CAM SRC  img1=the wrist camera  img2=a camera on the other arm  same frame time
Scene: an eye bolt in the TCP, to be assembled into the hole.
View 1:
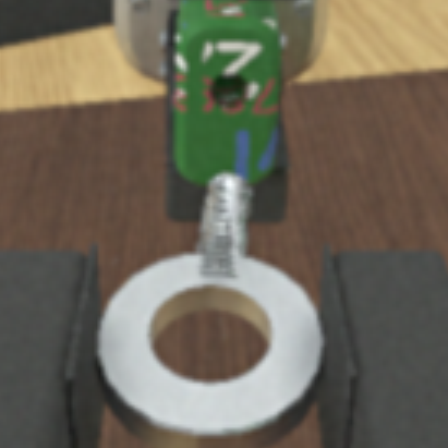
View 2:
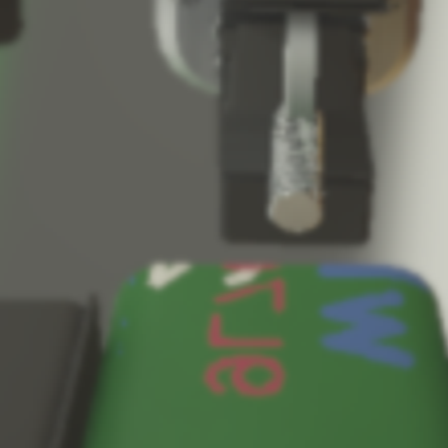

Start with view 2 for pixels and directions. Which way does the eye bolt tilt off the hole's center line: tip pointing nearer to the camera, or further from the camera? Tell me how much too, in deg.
Further, 6°

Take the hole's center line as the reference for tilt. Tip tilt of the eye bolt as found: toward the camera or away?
As found, the tip is tilted 6° away from the camera.

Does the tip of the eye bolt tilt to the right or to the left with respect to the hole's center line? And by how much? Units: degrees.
Left, 1°

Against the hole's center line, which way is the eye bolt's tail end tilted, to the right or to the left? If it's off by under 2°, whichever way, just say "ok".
ok
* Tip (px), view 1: (229, 191)
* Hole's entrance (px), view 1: (229, 91)
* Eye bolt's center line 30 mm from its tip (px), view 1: (206, 378)
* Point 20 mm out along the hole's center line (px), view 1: (233, 168)
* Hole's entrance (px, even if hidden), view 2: (242, 324)
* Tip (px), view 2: (296, 212)
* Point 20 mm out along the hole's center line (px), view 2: (248, 202)
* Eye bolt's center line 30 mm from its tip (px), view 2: (298, 65)
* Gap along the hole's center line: 17.6 mm
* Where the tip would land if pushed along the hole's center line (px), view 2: (299, 322)
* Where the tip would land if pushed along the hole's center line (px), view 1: (226, 121)
